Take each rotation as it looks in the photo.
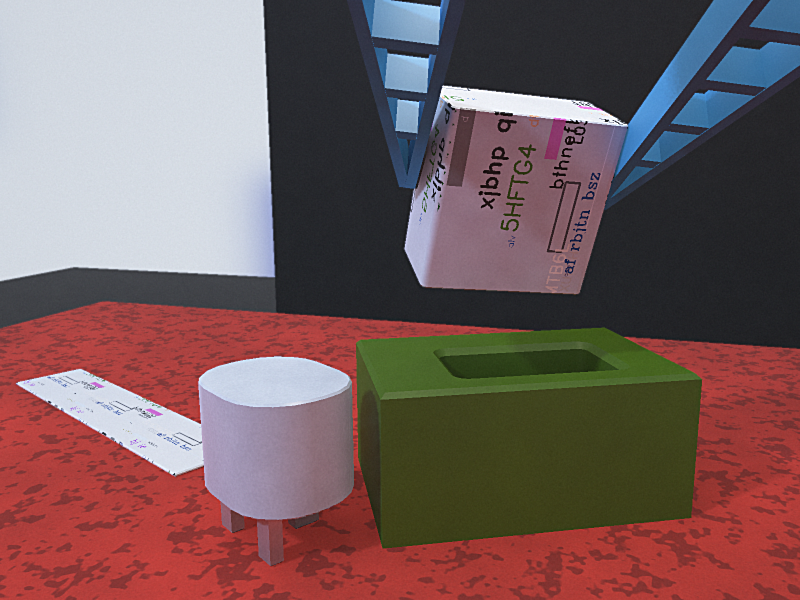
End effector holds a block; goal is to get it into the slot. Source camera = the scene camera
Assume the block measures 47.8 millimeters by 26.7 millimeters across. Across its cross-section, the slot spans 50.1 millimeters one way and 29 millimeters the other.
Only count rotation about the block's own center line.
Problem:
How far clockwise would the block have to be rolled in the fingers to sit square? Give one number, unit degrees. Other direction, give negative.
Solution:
+9
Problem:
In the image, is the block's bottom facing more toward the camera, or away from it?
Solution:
away
